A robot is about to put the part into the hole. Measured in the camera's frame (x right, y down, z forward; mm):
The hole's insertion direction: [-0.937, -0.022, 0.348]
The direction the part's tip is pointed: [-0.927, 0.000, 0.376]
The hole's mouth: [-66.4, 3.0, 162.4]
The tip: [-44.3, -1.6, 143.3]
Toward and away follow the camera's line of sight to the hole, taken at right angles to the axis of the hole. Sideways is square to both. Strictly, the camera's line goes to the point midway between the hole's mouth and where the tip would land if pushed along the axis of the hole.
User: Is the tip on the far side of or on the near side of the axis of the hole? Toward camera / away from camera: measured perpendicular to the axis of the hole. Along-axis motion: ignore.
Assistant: near side

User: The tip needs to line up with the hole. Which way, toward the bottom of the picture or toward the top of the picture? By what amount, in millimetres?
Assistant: 4.9 mm down

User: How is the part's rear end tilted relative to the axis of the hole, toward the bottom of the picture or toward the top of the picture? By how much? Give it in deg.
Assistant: 1° up

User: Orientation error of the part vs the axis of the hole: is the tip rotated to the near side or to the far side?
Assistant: far side
